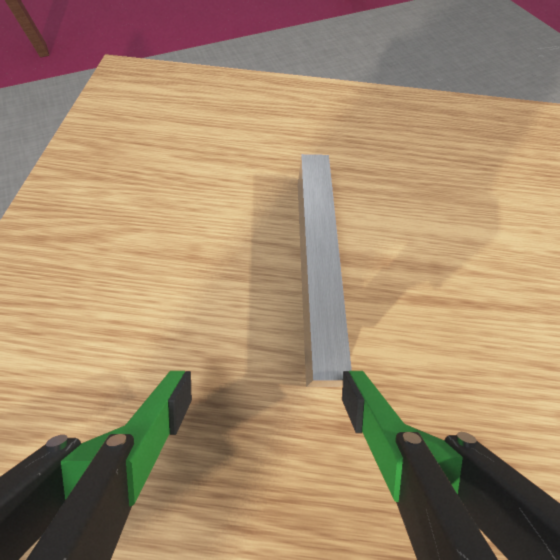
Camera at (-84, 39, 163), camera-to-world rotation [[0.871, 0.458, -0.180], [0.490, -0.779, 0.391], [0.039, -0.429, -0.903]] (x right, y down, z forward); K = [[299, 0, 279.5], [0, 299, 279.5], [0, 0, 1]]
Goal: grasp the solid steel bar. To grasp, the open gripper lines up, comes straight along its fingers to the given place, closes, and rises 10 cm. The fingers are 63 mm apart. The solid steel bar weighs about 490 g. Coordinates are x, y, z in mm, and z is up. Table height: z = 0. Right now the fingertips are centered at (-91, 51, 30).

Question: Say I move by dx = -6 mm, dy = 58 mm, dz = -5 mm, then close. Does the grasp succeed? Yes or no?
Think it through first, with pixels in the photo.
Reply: Open fingertips: (252, 276) and (374, 277)
Their height above the table: 25 mm
Way in: clear.
The fingers overlap it by 6 mm from their tips.
Width at the pads: 17 mm
Once gripped, the pads press on it head-on.
Weight: about 490 g
Center of mass: (318, 259)
The pads can hold that.
Answer: Yes

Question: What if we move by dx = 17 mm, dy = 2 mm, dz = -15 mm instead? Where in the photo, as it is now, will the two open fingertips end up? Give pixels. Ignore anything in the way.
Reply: (232, 405) and (370, 404)

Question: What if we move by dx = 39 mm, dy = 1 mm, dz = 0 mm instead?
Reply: (272, 435) and (430, 433)

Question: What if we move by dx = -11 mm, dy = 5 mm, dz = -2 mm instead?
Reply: (178, 360) and (322, 361)
